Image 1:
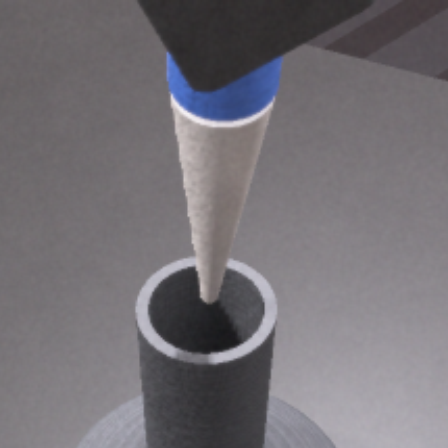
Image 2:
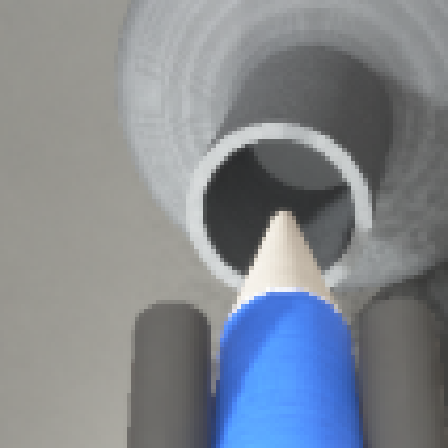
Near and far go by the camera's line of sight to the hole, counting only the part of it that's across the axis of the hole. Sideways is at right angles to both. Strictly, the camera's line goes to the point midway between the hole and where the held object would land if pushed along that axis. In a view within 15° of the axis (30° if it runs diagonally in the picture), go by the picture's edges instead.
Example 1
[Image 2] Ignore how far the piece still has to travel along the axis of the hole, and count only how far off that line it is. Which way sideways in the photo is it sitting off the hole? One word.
right
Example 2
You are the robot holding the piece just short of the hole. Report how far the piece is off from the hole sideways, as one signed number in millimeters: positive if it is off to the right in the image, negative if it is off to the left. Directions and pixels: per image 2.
+0.8 mm
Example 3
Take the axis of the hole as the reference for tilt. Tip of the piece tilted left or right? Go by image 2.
Left
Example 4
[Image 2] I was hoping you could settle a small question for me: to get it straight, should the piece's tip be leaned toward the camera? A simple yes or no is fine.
Yes
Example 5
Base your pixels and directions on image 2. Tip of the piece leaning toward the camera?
No
